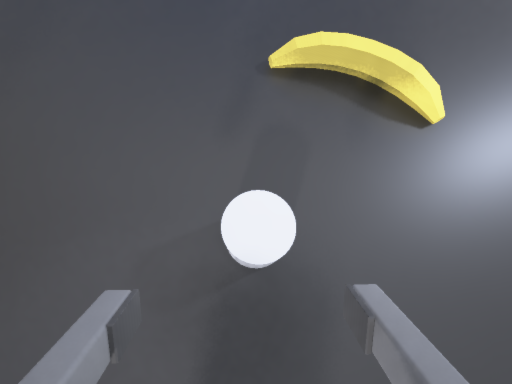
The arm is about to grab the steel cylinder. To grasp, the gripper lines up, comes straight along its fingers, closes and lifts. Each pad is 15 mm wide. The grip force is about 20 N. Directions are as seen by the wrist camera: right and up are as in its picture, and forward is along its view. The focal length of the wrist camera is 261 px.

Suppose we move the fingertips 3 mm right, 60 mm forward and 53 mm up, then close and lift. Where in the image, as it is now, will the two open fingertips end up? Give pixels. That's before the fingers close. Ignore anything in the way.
(186, 183) and (317, 182)

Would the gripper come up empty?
Yes.

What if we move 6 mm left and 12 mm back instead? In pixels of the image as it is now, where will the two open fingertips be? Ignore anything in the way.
(110, 318) and (337, 311)

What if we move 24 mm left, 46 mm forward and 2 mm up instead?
(135, 267) and (279, 264)

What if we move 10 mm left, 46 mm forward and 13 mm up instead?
(158, 249) and (301, 247)

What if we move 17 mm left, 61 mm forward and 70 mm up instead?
(155, 156) and (287, 156)
